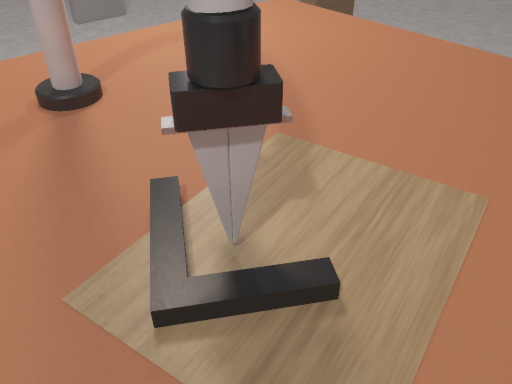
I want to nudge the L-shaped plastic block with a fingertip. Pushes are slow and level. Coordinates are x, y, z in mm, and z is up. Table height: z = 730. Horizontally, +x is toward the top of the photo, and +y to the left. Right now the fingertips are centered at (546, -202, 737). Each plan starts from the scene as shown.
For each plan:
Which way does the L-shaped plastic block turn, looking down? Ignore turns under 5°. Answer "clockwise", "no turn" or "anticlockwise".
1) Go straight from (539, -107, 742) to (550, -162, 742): clockwise
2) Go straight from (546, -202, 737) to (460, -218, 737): clockwise
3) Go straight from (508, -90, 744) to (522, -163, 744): no turn
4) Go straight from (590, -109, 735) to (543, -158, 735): clockwise
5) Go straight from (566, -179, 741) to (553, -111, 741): anticlockwise
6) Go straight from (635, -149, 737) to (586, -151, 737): no turn
